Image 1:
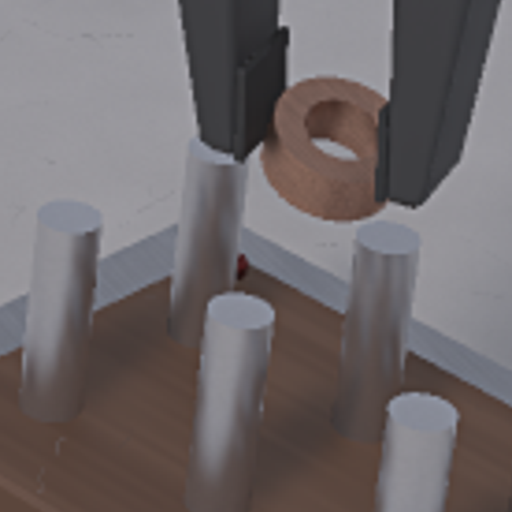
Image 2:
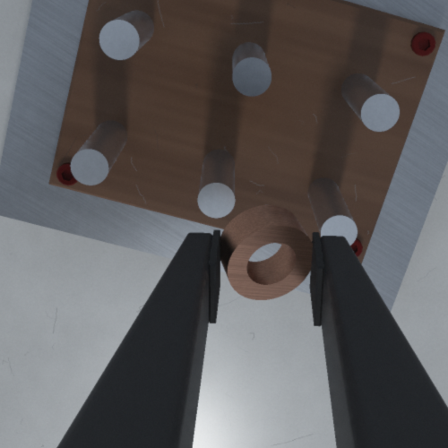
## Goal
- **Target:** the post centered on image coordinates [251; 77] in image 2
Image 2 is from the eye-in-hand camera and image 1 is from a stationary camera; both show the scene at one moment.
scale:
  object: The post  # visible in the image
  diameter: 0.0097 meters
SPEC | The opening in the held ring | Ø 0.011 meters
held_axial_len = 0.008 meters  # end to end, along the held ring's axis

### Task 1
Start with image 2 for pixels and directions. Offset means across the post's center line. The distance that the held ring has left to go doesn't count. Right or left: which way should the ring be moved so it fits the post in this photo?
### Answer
left

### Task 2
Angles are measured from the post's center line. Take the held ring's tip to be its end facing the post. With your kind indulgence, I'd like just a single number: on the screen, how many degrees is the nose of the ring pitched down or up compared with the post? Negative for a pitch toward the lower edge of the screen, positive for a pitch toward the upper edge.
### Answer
+13°

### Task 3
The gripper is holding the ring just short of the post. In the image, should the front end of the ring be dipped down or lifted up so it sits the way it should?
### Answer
down

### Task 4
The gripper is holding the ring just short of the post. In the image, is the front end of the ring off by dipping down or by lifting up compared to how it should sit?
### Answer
up

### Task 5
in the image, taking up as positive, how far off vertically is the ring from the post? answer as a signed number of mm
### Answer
-32.5 mm

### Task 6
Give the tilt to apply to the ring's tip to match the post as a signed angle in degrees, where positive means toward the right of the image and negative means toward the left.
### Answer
+15°
